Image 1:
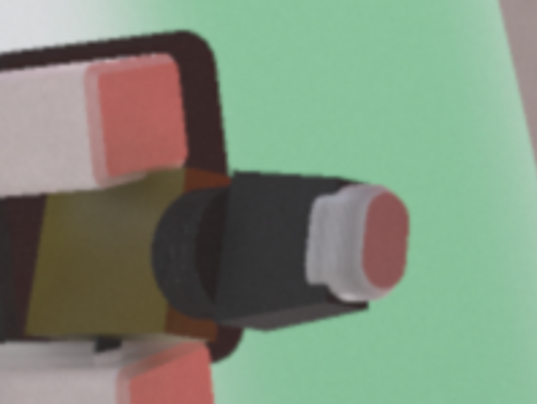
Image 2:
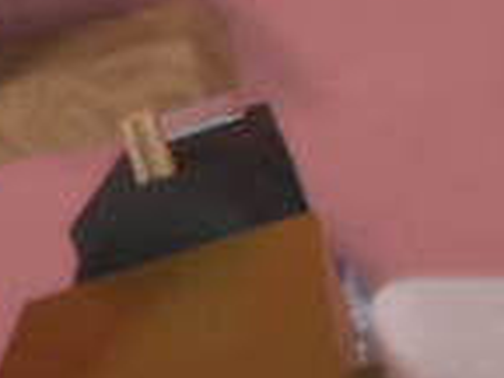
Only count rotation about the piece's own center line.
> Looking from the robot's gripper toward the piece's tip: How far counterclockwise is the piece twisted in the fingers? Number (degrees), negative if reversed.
+19
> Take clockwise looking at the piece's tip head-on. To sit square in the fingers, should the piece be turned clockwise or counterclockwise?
counterclockwise
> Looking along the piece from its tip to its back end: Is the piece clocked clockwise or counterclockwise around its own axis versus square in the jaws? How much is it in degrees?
19° clockwise
